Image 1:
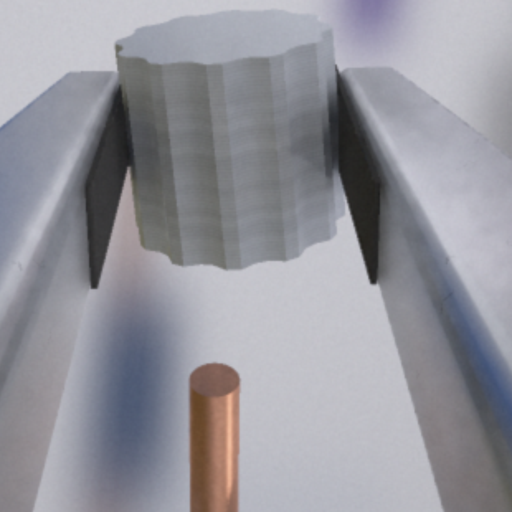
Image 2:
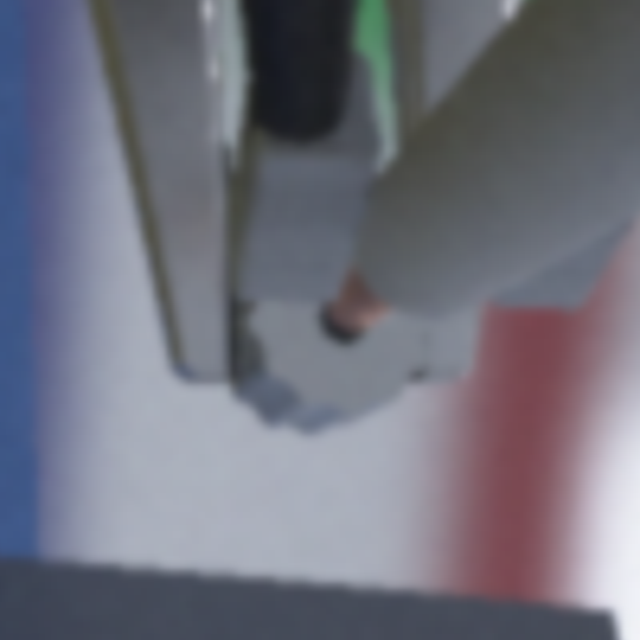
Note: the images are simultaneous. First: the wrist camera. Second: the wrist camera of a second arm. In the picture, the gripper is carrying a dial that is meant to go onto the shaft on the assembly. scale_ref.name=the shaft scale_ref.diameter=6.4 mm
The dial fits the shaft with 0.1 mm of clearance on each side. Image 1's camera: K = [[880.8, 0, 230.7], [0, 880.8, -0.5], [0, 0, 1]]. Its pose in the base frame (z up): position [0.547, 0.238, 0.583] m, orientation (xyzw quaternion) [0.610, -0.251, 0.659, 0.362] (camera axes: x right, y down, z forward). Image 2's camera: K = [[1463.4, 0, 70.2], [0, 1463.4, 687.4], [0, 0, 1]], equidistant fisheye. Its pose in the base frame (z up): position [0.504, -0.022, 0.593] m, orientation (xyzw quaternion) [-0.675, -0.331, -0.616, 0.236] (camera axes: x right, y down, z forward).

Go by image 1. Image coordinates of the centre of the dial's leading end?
[240, 217]

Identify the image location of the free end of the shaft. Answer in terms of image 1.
[214, 379]

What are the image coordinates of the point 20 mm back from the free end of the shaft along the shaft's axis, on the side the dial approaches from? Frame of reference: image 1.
[215, 235]

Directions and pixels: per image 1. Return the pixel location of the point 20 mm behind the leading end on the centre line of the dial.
[224, 51]

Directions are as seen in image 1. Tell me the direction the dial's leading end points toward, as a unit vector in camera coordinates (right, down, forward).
[0.09, 0.98, 0.20]

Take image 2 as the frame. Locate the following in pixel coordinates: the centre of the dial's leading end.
[343, 318]

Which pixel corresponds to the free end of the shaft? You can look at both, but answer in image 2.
[355, 301]

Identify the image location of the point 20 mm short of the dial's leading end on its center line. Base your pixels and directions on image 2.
[304, 347]

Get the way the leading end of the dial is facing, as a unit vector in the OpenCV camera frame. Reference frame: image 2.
[0.09, 0.04, -1.00]

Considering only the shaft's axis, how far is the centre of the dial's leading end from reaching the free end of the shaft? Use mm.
23.2 mm

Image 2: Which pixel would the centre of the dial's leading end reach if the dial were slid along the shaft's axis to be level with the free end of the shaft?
[380, 289]

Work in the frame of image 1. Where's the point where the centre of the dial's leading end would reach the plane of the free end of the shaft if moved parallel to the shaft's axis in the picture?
[238, 387]

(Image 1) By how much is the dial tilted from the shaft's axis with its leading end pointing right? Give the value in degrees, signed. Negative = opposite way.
6

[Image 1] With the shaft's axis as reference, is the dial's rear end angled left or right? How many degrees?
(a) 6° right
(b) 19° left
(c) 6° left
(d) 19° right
c

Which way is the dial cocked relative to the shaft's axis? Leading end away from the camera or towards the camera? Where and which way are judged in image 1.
Towards

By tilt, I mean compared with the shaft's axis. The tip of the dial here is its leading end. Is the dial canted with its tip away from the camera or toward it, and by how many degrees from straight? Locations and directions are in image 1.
Tip toward the camera, 4°

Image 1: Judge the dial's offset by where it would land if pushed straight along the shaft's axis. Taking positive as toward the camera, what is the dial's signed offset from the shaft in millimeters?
+1.5 mm

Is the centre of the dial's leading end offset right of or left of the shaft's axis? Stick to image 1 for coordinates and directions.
Right

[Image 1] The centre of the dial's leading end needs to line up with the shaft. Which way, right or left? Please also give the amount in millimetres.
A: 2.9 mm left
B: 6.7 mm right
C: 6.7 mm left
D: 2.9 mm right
A

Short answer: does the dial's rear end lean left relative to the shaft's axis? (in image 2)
Yes
